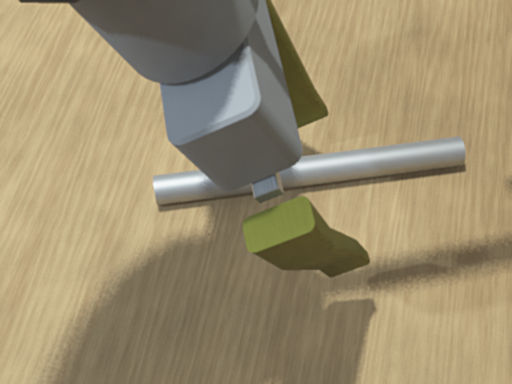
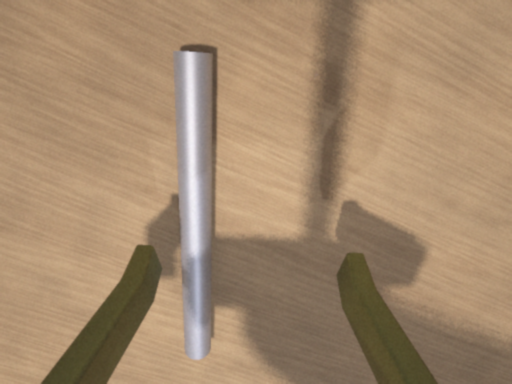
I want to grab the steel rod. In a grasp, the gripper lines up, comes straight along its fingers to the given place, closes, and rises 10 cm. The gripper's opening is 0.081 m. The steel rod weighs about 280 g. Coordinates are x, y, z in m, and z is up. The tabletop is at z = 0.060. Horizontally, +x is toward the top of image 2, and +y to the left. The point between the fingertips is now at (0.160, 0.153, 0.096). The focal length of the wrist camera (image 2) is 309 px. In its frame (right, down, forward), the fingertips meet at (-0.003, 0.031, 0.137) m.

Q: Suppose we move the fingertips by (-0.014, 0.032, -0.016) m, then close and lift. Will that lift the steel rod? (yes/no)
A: no

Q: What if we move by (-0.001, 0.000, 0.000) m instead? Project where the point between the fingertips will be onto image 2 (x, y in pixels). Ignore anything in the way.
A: (250, 263)

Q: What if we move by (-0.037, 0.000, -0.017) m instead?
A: (251, 299)

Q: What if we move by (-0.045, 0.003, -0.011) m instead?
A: (246, 318)

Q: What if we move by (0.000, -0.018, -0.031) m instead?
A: (284, 226)
